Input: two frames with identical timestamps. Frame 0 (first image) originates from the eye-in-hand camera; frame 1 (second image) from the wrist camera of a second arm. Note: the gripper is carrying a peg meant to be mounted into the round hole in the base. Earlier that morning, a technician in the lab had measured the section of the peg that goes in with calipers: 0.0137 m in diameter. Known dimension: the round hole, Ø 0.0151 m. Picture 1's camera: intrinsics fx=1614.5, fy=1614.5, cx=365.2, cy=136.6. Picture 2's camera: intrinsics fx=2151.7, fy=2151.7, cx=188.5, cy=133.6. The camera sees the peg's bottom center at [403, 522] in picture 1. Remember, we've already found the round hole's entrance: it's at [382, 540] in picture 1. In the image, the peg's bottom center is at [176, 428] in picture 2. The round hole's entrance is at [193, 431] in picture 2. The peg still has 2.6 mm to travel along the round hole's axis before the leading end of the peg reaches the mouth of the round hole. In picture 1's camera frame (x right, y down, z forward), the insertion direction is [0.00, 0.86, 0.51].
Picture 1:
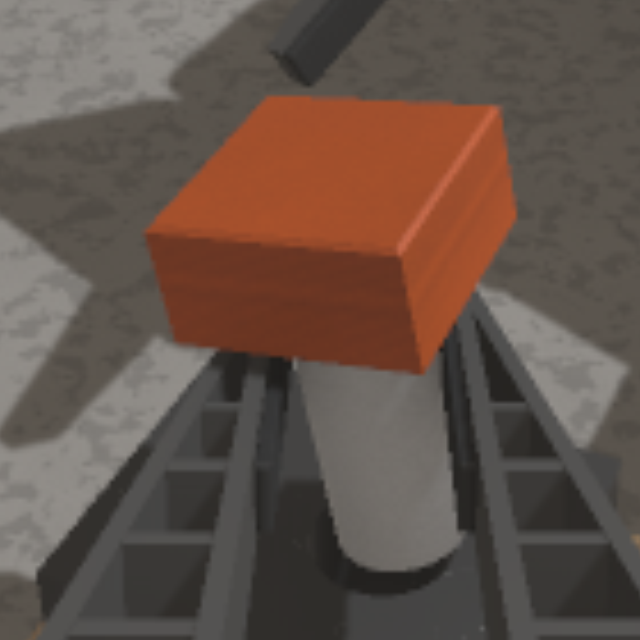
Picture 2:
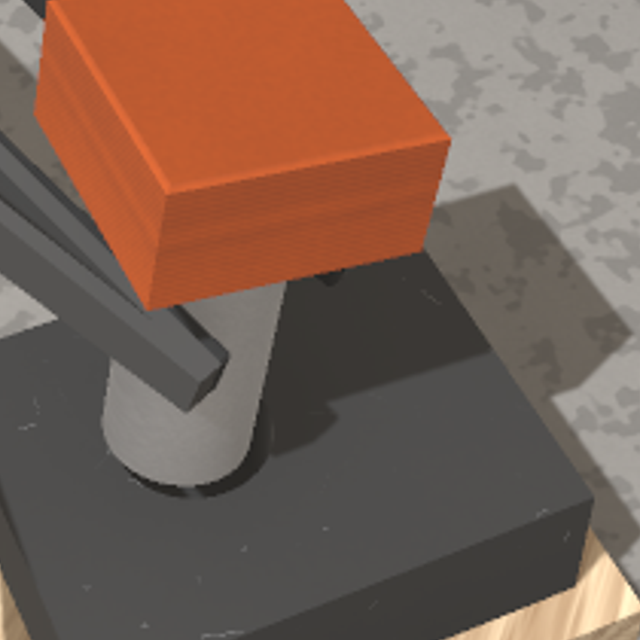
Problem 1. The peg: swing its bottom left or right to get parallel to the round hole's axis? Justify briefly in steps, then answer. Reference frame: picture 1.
Bottom at [403, 522]
30 mm back along its center line: [351, 280]
If it were straight, that would be at [407, 282]
The difference has a component of 56.2 px left
At about 10.81 px/mm, that's 56.2 / 10.81 = 5.2 mm
Its top leans asin(5.2 / 30) = 10° that way, so its bottom points right
Answer: Left
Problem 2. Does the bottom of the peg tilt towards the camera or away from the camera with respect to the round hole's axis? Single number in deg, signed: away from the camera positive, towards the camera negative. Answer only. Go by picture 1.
-2
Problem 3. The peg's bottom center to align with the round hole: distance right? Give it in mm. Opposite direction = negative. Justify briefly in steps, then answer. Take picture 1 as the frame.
Bottom at [403, 522], round hole at [382, 540]
Gap along the axis ≈ 2.6 mm
Pushed straight in, it lands at [403, 540]
Its miss has a component of 20.8 px right
Scale that way ≈ 9.76 px/mm
Offset = 20.8 / 9.76 = 2.1 mm
Answer: -2.1
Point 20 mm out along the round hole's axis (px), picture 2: [190, 292]
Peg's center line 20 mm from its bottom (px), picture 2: [206, 270]
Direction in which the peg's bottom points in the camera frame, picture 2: [-0.13, 0.76, 0.63]
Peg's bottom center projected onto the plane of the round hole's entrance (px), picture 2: [177, 445]
